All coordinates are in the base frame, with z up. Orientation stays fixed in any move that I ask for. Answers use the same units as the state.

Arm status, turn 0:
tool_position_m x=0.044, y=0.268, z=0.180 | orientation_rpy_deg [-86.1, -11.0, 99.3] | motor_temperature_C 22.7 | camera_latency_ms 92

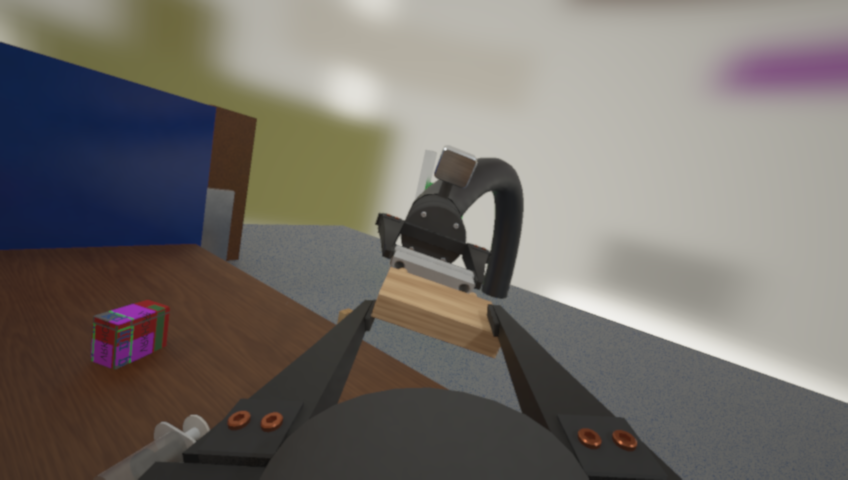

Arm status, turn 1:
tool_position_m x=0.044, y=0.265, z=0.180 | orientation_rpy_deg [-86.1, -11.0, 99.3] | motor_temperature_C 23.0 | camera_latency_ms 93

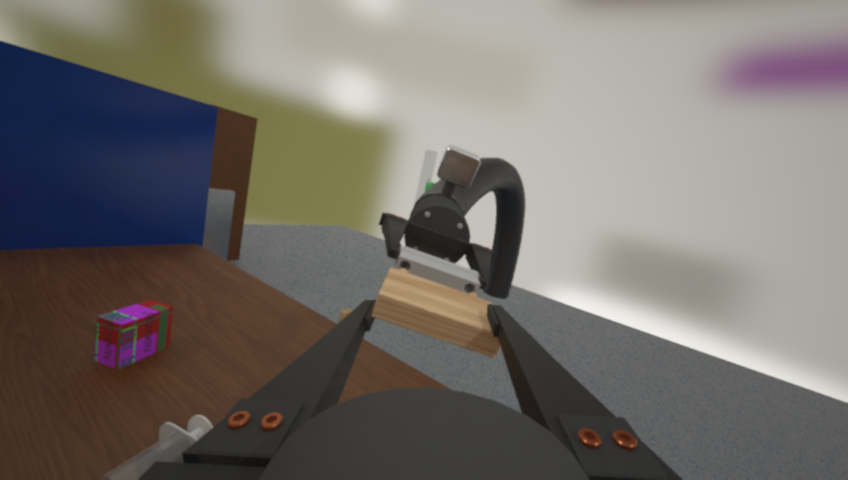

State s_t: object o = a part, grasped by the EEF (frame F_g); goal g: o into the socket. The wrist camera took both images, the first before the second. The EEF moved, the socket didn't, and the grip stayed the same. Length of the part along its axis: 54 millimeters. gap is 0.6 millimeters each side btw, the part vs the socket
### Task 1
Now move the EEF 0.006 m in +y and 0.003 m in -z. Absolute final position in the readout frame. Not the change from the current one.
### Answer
x=0.044, y=0.271, z=0.177

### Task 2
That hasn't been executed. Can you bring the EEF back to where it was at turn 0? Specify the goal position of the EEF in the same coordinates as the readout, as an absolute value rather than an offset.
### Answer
x=0.044, y=0.268, z=0.180

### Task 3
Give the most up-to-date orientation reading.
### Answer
[-86.1, -11.0, 99.3]
